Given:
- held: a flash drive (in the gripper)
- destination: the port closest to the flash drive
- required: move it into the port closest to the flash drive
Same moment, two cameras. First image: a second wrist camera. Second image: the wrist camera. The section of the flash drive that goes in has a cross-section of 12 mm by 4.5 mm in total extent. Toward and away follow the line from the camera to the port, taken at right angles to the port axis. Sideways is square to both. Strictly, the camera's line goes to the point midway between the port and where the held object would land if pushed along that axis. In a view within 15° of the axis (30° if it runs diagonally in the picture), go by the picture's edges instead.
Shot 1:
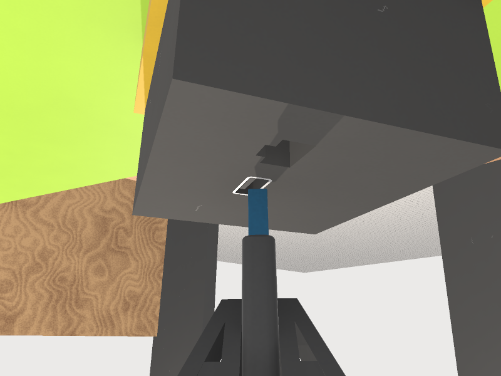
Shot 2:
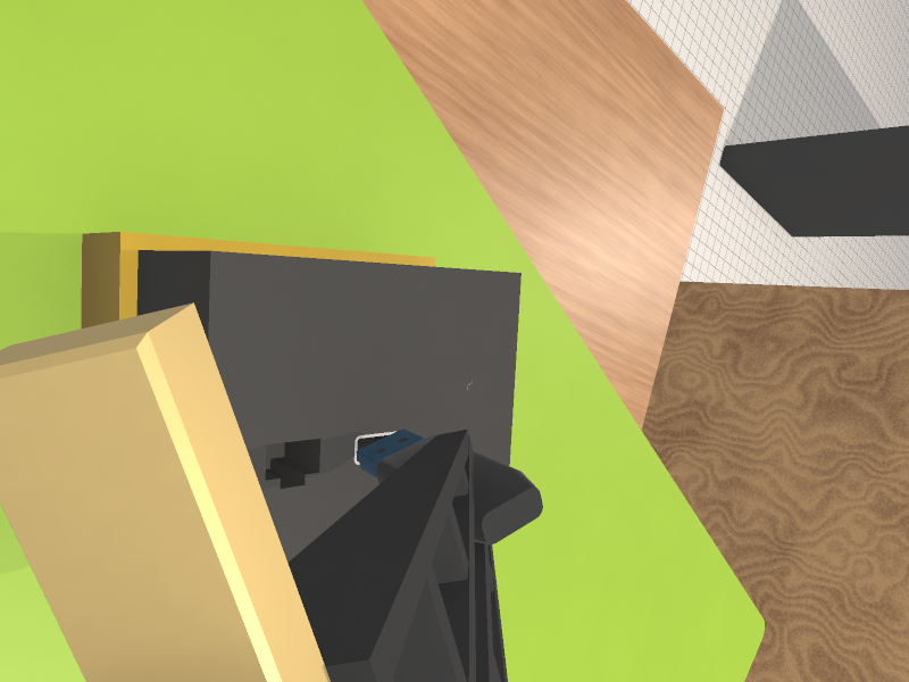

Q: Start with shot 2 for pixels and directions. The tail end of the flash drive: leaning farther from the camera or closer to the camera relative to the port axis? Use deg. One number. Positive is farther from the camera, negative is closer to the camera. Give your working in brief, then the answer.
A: Leading end at [382, 448]
30 mm back along its center line: [459, 487]
If it were straight, that would be at [478, 481]
The difference has a component of 14.6 px closer to the camera
At about 3.85 px/mm, that's 14.6 / 3.85 = 3.8 mm
Its tail end leans asin(3.8 / 30) = 7° that way, so its leading end points farther from the camera
Final answer: -7
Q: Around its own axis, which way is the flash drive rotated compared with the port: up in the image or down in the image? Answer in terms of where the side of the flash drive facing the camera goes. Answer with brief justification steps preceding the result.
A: Across its leading end, its midline runs from [358, 460] to [406, 437]
Matched to the port, that would run from [357, 450] to [406, 446]
So it's rolled about 20° down in the image
Final answer: Down
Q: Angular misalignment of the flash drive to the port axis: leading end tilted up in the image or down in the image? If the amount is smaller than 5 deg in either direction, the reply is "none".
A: none
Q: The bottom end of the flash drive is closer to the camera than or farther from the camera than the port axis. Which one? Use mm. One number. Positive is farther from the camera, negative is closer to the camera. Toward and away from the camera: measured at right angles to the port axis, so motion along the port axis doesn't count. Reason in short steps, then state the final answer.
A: Shot 2: leading end at [382, 448], port at [380, 447]
Shot 1: leading end at [257, 199], port at [251, 186]
Let g be the gap along the axis, d the offset away from shot 2's camera, and s the offset downward in shot 2
s ≈ 0.1 mm
In shot 2 it looks 0.4 mm out along the axis: 0.62 g + 0.79 d = 0.4
In shot 1 it looks 3.1 mm out along the axis: 0.94 g + 0.25 d - 0.22 s = 3.1
Solving: g = 4.0 mm, d = -2.7 mm
Final answer: -2.7
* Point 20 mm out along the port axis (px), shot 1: [249, 266]
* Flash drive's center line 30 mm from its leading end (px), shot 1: [259, 327]
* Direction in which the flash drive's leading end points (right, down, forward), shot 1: [-0.01, -0.89, 0.46]
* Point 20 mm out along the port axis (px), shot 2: [439, 467]
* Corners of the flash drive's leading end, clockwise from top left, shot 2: [355, 450], [403, 427], [408, 446], [361, 469]
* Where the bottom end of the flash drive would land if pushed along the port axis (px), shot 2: [371, 444]
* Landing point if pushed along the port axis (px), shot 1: [257, 184]
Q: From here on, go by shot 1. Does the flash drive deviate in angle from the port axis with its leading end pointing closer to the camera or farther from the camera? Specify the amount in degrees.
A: Farther, 8 deg
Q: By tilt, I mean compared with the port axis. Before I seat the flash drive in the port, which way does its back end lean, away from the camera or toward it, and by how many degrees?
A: Toward the camera, by 8 degrees.
